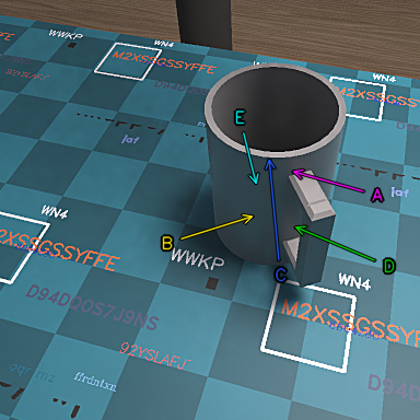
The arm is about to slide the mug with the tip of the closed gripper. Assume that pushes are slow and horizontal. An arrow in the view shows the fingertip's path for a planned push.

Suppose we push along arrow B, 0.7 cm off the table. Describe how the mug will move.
It slides, and turns clockwise by about 20° (seen from above).
